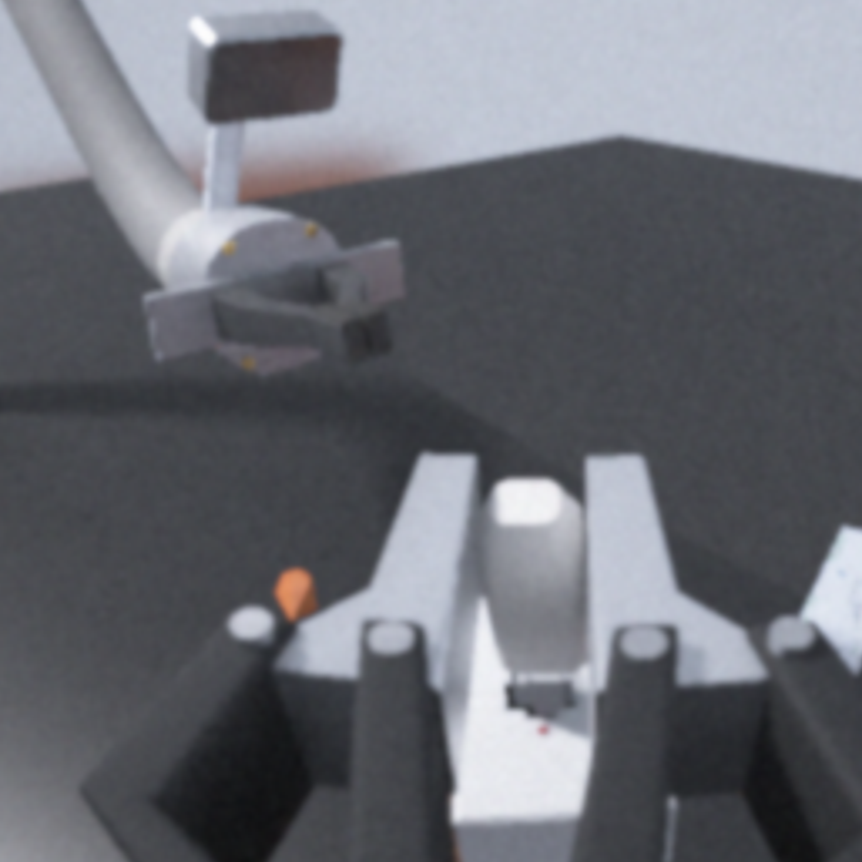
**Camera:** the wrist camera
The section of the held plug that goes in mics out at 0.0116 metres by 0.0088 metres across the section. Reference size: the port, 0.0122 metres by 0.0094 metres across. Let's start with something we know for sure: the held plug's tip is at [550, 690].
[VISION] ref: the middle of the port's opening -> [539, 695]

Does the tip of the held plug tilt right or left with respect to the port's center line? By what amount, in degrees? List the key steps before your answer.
Tip at [550, 690]
30 mm back along its center line: [536, 585]
If it were straight, that would be at [545, 560]
The difference has a component of 10.7 px left
At about 6.72 px/mm, that's 10.7 / 6.72 = 1.6 mm
Its back end leans asin(1.6 / 30) = 3° that way, so its tip points right
Answer: right, 3°
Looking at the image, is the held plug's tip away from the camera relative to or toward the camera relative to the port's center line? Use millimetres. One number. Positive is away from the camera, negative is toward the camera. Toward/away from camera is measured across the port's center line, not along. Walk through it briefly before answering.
Tip at [550, 690], port at [539, 695]
Gap along the axis ≈ 2.3 mm
Pushed straight in, it lands at [550, 699]
Its miss has a component of 3.9 px toward the camera
Scale that way ≈ 4.03 px/mm
Offset = 3.9 / 4.03 = 1.0 mm
Answer: -1.0
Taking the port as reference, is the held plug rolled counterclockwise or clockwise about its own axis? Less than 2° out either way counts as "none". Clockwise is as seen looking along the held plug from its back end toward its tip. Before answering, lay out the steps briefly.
Across its tip, its midline runs from [516, 691] to [584, 689]
Matched to the port, that would run from [516, 693] to [584, 686]
So it's rolled about 5° clockwise
Answer: clockwise
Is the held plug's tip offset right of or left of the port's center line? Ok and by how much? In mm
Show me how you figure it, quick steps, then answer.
Tip at [550, 690], port at [539, 695]
Gap along the axis ≈ 2.3 mm
Pushed straight in, it lands at [550, 699]
Its miss has a component of 11.0 px right
Scale that way ≈ 5.84 px/mm
Offset = 11.0 / 5.84 = 1.9 mm
Answer: right, 1.9 mm
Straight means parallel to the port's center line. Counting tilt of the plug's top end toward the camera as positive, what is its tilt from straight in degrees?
11°
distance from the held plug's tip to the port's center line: 2.1 mm
